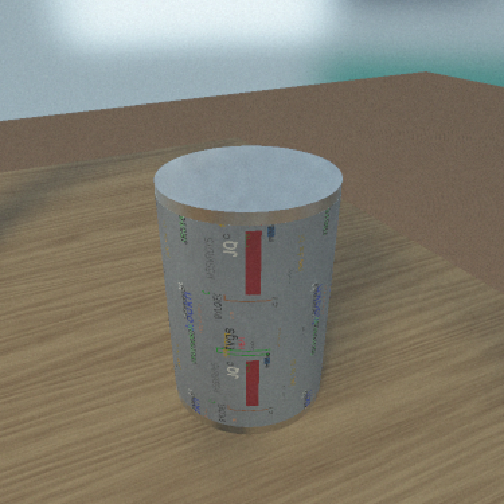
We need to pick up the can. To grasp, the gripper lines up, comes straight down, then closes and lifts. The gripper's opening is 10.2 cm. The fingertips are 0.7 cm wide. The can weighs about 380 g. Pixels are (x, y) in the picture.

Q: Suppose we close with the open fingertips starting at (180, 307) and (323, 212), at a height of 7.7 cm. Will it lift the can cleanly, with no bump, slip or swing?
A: Yes.
